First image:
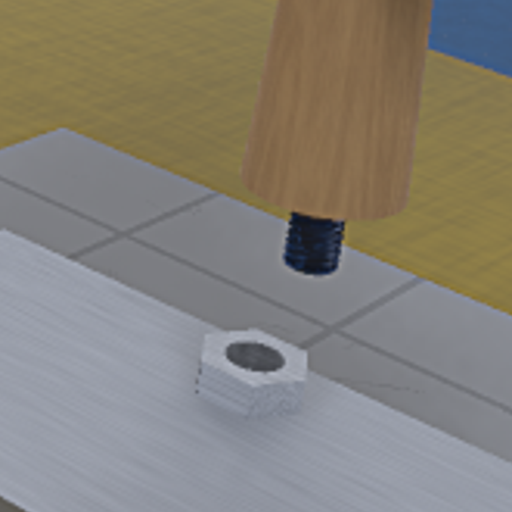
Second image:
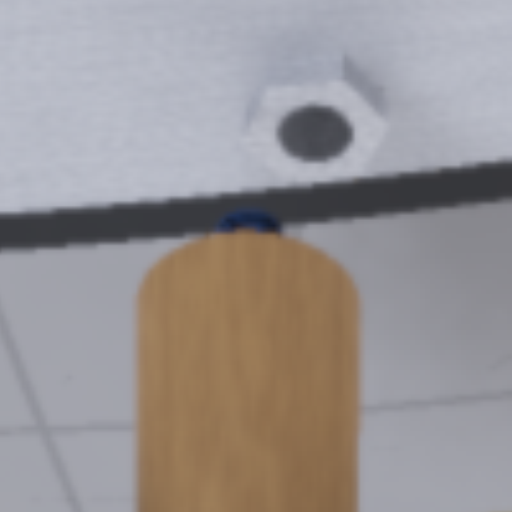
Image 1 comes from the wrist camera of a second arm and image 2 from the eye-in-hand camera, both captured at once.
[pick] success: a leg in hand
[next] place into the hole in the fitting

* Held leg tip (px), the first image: x=310, y=264
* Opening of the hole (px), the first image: x=254, y=356
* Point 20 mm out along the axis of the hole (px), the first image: x=277, y=235
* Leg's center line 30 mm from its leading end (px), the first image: x=344, y=64
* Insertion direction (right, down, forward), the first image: [-0.09, 0.92, 0.38]
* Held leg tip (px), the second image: x=249, y=233
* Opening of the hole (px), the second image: x=315, y=134
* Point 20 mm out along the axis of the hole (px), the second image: x=314, y=247
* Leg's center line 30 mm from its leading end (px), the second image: x=247, y=443
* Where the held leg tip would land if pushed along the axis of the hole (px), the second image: x=255, y=127
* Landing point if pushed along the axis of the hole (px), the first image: x=287, y=379

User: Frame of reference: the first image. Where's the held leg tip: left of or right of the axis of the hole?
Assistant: Right

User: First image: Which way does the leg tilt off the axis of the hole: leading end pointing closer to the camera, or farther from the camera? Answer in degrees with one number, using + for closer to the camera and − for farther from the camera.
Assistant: 1

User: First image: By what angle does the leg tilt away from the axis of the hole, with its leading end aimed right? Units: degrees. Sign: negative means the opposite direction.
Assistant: 1

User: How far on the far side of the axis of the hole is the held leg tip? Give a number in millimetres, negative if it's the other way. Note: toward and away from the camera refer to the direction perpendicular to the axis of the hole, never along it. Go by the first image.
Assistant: -4.9

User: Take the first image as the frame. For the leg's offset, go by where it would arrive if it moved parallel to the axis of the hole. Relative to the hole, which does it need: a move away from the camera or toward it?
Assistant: away
